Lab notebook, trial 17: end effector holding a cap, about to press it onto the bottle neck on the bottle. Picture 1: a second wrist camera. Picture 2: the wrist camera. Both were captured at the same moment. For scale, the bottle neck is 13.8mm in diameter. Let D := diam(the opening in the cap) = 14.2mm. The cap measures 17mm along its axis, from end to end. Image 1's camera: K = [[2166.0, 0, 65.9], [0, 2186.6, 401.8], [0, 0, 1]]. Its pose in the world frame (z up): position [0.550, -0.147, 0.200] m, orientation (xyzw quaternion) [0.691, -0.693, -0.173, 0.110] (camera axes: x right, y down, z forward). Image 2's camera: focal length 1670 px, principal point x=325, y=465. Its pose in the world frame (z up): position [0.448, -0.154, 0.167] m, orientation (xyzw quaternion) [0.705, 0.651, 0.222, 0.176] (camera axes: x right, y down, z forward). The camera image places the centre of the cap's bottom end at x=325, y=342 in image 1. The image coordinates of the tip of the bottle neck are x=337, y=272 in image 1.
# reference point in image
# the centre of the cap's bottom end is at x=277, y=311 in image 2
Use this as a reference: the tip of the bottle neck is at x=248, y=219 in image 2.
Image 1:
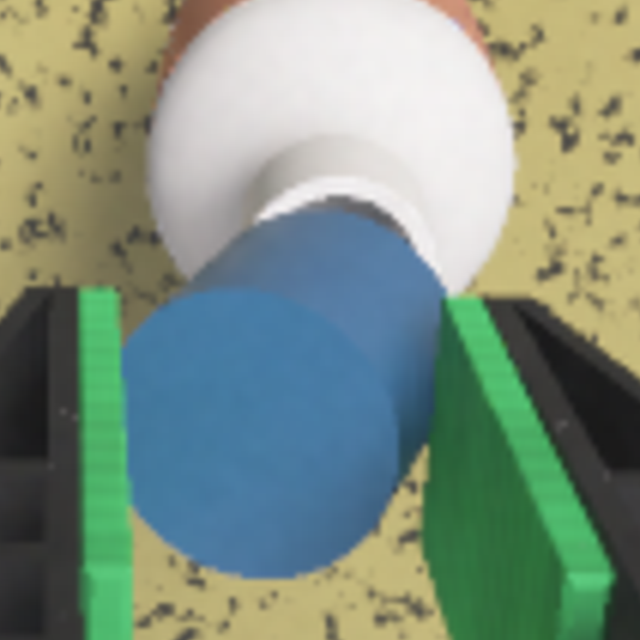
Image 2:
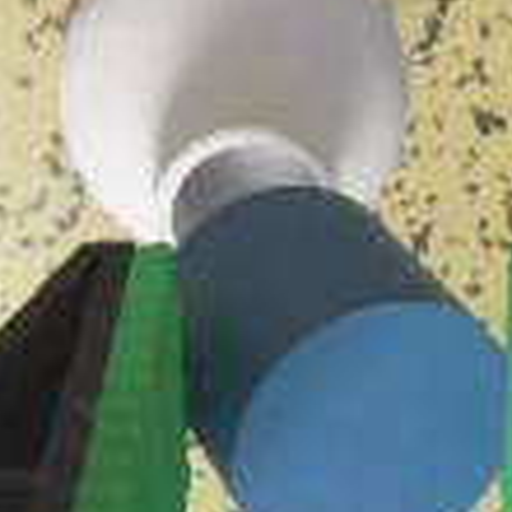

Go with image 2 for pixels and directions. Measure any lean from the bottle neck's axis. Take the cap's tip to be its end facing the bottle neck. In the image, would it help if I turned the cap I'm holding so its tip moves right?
Yes

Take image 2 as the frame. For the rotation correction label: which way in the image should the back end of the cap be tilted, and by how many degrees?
Left, 17°

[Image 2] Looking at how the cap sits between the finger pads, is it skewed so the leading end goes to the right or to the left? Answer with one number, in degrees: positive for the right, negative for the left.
-22

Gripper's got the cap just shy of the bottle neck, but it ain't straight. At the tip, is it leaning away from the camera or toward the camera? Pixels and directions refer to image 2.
Toward

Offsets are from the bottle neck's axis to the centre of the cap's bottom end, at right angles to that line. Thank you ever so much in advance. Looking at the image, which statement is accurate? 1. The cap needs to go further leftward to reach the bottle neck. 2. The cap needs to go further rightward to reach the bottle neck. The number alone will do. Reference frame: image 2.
1

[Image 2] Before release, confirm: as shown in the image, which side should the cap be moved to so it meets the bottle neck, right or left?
Left

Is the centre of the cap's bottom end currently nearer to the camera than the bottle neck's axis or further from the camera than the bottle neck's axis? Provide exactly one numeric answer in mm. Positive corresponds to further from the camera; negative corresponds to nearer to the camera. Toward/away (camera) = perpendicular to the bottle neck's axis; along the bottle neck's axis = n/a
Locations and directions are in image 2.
0.4
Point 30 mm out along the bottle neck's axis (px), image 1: x=352, y=449
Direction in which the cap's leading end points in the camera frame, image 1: [0.37, -0.34, 0.86]
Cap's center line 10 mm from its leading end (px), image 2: x=334, y=384
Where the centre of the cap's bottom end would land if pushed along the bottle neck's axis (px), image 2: x=265, y=221
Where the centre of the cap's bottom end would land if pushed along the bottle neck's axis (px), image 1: x=321, y=268

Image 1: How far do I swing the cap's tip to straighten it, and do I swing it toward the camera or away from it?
3°, toward the camera

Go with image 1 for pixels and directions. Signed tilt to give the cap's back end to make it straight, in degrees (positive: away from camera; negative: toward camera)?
+3°
